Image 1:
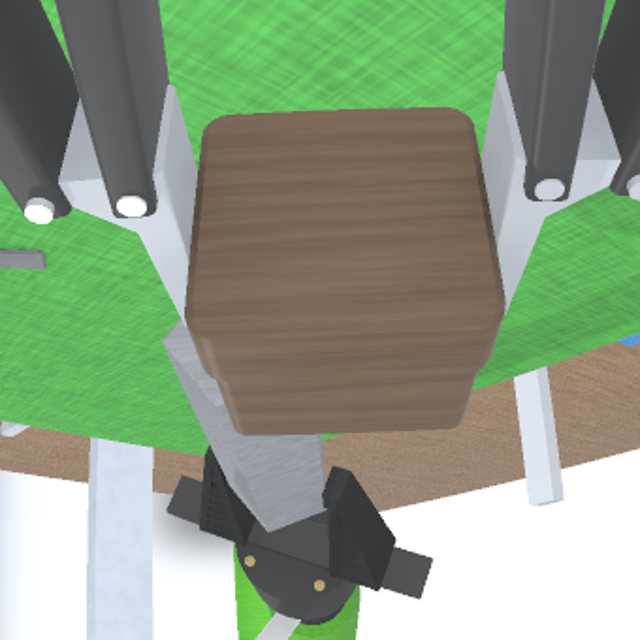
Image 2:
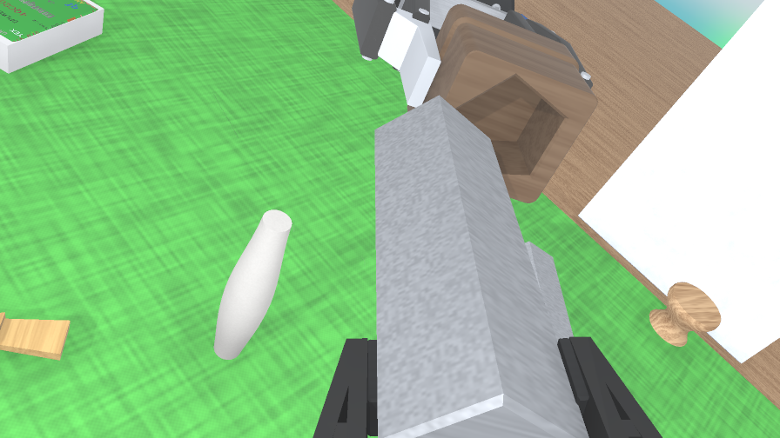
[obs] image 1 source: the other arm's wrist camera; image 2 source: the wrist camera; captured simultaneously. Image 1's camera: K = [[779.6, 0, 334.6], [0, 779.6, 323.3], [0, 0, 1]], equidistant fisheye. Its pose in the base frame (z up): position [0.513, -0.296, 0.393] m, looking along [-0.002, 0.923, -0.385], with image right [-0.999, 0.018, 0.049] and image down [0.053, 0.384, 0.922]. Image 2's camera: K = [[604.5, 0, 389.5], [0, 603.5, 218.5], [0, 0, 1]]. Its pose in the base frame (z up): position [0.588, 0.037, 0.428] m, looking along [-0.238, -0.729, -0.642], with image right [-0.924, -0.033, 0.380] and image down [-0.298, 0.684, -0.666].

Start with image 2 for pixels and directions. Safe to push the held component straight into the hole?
Not yet. Turn the held component 3° anticlockwise, as seen from its tail end. Move the held component 25.3 mm to the right and 8.7 mm further from the camera. Then guide it straight in.
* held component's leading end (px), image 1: (239, 332)
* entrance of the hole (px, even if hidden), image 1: (345, 336)
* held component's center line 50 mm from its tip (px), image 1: (263, 415)
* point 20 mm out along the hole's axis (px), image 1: (346, 376)
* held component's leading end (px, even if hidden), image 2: (429, 149)
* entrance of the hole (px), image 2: (504, 133)
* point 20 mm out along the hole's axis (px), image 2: (515, 163)
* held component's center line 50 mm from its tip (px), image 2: (445, 244)
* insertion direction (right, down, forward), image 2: [-0.02, -0.59, 0.81]
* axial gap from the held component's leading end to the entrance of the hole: 11.9 mm
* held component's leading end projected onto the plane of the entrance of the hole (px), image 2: (427, 131)
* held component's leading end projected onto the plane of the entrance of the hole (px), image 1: (232, 306)
